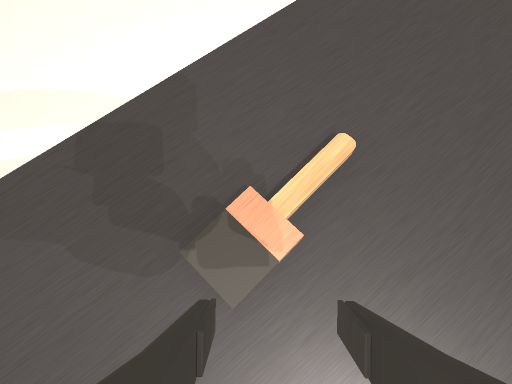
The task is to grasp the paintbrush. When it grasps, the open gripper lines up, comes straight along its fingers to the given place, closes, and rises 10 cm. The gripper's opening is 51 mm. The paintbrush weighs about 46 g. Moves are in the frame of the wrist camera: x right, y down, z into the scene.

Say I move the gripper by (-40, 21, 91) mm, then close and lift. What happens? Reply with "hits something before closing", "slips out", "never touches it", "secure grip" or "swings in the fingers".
hits something before closing

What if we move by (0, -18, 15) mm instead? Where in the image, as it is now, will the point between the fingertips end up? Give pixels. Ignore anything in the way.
(274, 264)

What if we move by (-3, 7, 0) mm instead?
(269, 332)
